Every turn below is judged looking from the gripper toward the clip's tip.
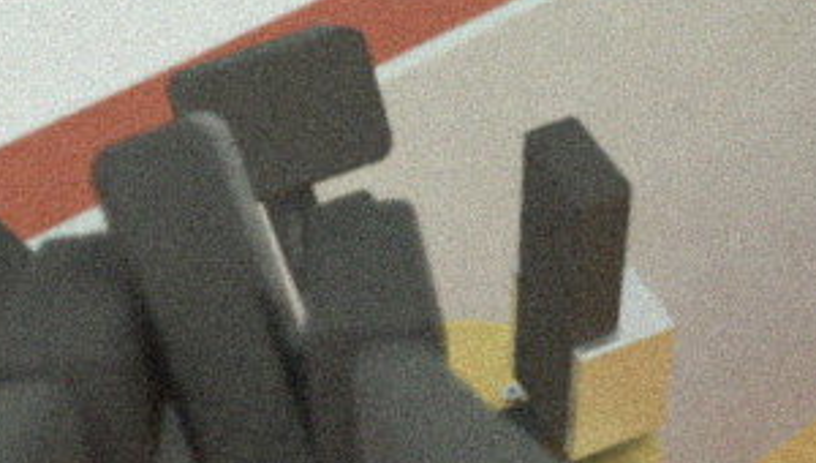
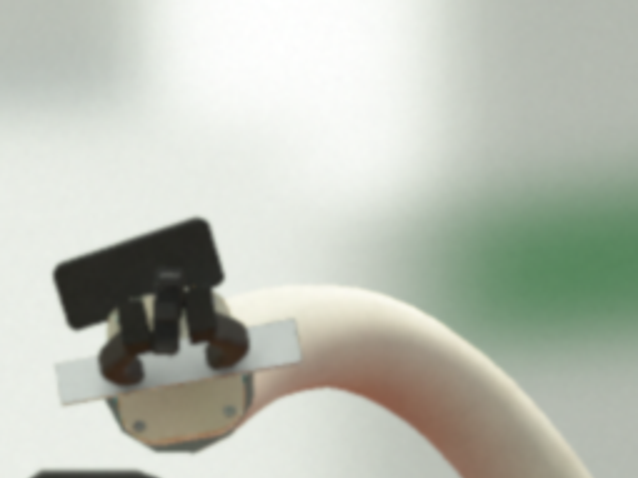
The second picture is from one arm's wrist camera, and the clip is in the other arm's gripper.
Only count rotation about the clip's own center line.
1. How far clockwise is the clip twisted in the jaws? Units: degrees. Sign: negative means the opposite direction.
-13
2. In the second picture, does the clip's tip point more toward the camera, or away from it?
toward
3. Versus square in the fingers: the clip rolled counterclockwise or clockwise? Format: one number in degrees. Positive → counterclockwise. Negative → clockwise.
+13
